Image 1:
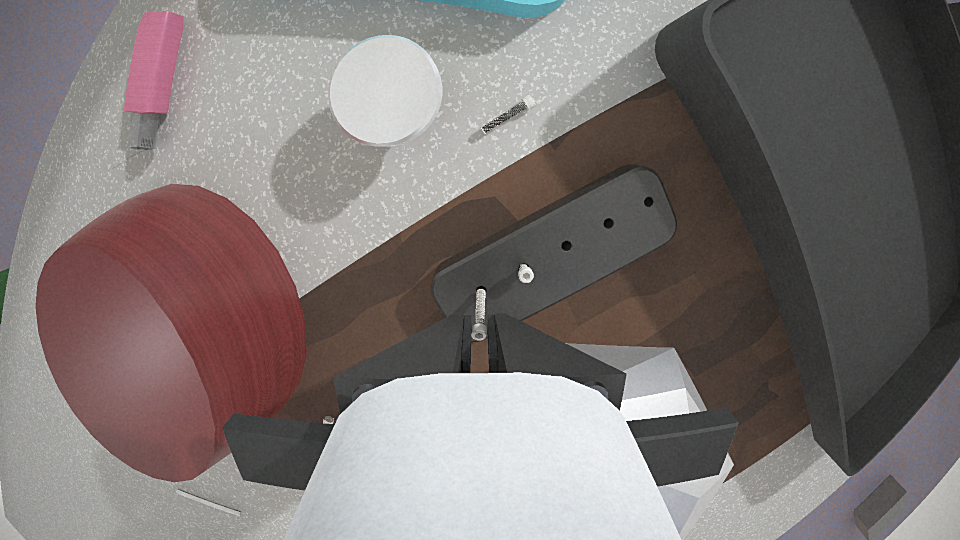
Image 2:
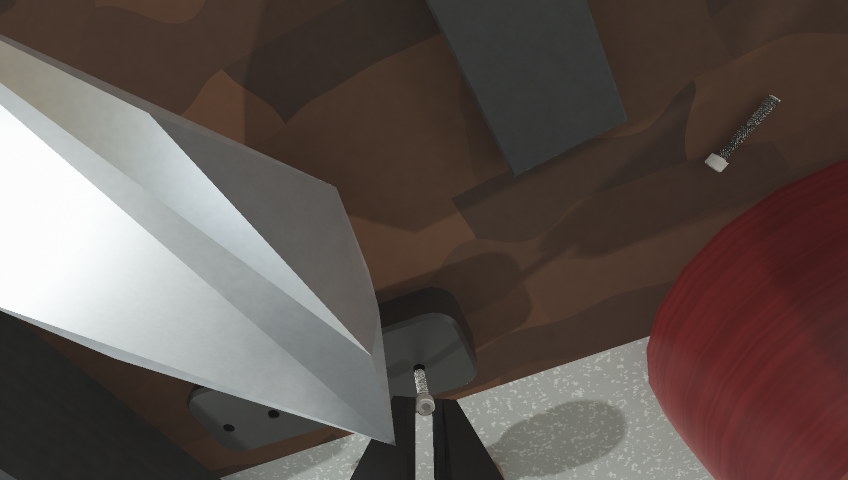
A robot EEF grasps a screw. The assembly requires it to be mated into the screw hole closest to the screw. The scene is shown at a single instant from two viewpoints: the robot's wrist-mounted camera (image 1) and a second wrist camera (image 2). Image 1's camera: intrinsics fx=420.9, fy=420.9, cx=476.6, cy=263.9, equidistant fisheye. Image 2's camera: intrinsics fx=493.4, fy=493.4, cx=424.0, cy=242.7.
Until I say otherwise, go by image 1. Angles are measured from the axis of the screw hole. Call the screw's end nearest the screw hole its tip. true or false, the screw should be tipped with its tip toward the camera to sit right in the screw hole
false

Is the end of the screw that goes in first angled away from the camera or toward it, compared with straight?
toward

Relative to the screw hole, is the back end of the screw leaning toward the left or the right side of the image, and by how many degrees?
Toward the left side, 3 degrees
